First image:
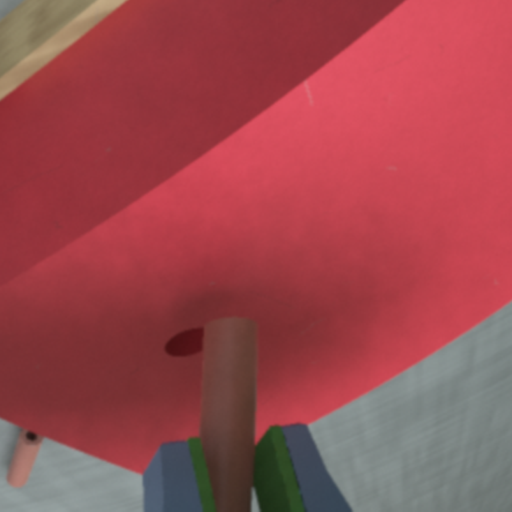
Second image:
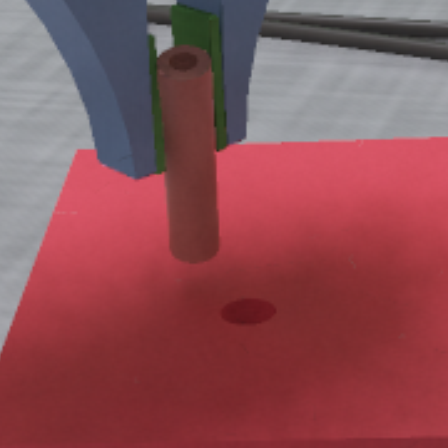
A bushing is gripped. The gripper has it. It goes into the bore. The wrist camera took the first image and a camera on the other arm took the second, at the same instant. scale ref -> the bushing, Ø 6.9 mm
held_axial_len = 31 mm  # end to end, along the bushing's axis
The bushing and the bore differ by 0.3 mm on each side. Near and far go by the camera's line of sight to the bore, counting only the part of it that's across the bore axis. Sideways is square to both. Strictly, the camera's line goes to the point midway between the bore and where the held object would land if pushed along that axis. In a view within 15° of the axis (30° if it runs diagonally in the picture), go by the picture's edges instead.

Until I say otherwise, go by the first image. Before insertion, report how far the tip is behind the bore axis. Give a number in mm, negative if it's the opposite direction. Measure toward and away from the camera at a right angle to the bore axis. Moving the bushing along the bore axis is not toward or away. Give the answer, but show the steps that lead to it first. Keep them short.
The first image: tip at x=230, y=326, bore at x=189, y=342
The second image: tip at x=194, y=245, bore at x=248, y=311
Let g be the gap along the axis, d the offset away from the first image's camera, and s the offset to the right in the first image
s ≈ 5.8 mm
In the first image it looks -0.3 mm out along the axis: 0.87 g + 0.49 d - 0.01 s = -0.3
In the second image it looks -6.6 mm across the axis (right is positive): 0.9 d + 0.43 s = -6.6
Solving: g = 5.4 mm, d = -10.1 mm
Final answer: -10.1
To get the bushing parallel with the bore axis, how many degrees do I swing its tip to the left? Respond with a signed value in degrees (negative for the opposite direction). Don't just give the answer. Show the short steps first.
Tip at x=230, y=326
20 mm back along its center line: x=224, y=484
If it were straight, that would be at x=271, y=469
The difference has a component of 50.3 px to the left
At about 8.86 px/mm, that's 50.3 / 8.86 = 5.7 mm
Its rear end leans asin(5.7 / 20) = 17° that way, so its tip points to the right
Final answer: 17
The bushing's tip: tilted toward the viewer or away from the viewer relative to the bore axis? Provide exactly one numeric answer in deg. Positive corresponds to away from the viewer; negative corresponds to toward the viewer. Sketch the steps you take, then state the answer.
If it were straight, the bushing would be seen about 60° from end-on
It's seen about 70° from end-on
Its rear end leans 70 - 60 = 10° away from the viewer, so its tip points toward the viewer
Final answer: -10
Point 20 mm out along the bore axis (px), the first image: x=221, y=470
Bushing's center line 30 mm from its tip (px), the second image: x=184, y=70
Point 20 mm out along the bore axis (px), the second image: x=239, y=171
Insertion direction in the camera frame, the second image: [0.06, 0.90, 0.43]
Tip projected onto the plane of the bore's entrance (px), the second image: x=197, y=281
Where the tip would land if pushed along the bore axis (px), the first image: x=219, y=292
